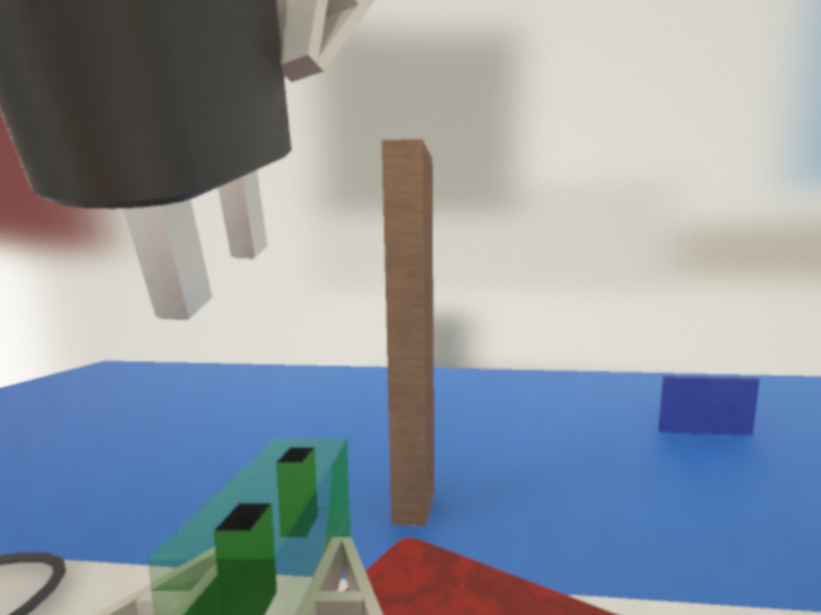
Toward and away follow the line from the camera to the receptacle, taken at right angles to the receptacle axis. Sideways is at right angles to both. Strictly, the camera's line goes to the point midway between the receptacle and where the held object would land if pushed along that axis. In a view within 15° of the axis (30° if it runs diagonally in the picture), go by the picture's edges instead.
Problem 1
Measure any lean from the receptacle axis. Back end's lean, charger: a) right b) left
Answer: b
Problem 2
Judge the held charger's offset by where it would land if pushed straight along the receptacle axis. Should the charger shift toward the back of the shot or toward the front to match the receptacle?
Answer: Toward the back
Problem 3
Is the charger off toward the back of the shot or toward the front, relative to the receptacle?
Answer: Toward the front
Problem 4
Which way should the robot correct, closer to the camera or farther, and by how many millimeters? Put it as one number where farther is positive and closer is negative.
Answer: +2.7 mm
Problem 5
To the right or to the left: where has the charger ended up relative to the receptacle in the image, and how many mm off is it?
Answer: To the left, 5.4 mm
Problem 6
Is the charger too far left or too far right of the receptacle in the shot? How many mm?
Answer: Left, 5.4 mm
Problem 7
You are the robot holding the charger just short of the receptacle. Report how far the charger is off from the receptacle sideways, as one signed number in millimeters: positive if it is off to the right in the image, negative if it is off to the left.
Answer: -5.4 mm
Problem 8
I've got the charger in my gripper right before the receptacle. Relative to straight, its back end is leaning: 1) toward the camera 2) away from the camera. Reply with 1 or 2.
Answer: 1
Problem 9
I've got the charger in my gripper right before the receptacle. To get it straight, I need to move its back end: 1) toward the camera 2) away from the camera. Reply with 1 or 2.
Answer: 2
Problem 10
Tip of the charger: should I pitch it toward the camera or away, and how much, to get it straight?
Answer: Toward, 21°
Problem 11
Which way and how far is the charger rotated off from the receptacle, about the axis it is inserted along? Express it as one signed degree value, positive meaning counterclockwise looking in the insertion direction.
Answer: +2°
